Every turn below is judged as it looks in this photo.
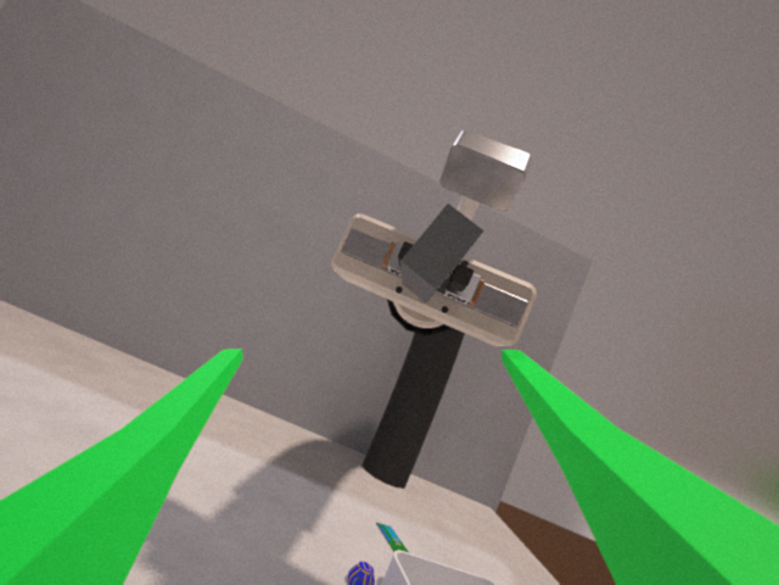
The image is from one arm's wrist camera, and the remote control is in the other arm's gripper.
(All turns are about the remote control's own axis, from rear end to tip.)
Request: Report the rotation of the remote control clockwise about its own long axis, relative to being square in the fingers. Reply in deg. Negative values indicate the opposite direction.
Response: 15
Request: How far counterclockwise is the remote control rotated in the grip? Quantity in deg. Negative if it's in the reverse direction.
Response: -15
